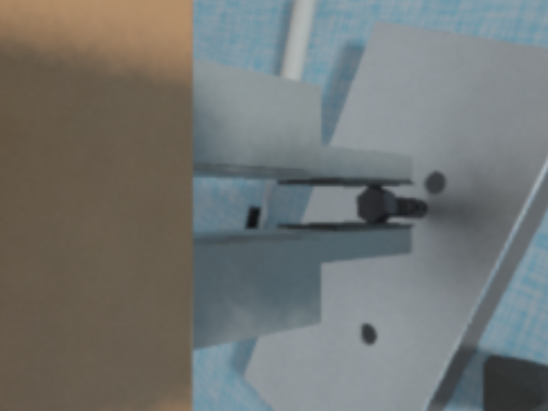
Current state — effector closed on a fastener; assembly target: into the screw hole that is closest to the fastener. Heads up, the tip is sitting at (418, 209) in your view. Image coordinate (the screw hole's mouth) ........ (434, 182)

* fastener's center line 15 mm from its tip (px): (387, 206)
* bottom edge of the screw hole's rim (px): (432, 194)
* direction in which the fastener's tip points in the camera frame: [0.81, 0.05, 0.58]
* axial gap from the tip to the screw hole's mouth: 2.1 mm
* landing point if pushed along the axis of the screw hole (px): (422, 209)
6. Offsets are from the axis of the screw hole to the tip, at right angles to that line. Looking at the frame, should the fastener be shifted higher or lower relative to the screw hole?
Higher
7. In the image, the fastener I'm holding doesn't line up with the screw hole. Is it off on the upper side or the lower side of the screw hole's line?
lower
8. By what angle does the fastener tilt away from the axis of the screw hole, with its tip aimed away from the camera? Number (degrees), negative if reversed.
0.0
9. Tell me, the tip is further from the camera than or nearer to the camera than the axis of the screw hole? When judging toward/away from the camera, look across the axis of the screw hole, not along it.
further
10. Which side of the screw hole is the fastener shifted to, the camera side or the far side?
The far side, 2.3 mm.
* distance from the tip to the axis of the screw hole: 8.2 mm
